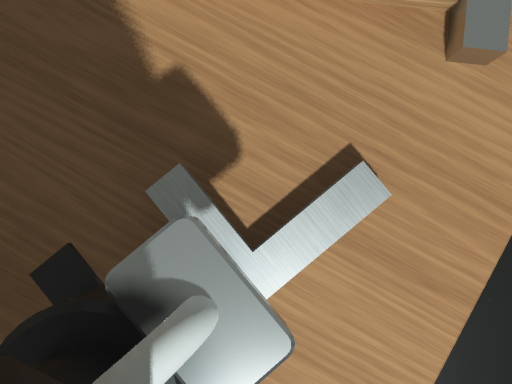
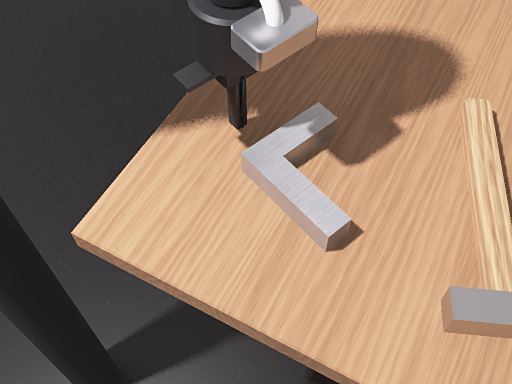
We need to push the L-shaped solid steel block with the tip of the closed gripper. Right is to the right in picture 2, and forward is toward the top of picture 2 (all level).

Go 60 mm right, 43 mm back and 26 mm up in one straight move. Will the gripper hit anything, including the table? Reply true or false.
true
